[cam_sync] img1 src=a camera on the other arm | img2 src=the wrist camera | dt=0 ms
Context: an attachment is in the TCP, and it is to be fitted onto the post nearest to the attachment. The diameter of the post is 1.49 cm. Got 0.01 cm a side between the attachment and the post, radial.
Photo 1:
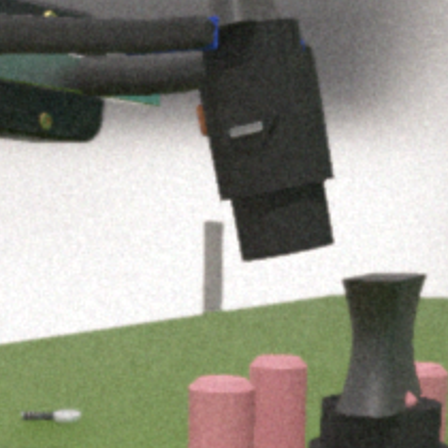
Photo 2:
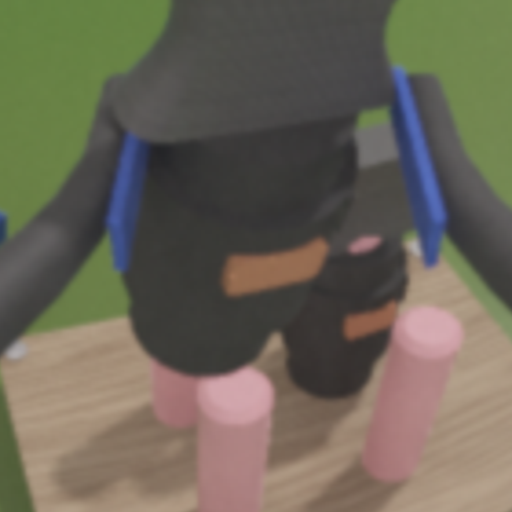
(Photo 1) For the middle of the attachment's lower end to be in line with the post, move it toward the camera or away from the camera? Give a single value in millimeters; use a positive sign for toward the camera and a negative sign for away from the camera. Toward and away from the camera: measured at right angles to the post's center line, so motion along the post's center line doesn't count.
7.0

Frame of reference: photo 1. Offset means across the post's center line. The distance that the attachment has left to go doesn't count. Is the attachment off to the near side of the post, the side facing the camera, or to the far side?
far

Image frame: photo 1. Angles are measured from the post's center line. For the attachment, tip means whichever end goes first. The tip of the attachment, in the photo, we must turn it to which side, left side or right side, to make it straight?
left

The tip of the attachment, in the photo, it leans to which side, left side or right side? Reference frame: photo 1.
right
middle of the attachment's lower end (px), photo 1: (288, 253)
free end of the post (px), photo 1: (278, 357)
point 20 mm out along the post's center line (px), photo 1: (280, 279)
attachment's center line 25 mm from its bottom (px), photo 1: (271, 156)
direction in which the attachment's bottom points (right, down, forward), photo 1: [0.20, 0.96, 0.18]
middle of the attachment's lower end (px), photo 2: (200, 316)
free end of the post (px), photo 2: (235, 389)
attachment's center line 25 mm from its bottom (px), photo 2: (223, 235)
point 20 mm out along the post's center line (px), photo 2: (238, 328)
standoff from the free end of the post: 26.5 mm
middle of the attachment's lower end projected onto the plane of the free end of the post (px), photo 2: (200, 399)
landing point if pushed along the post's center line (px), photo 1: (285, 354)
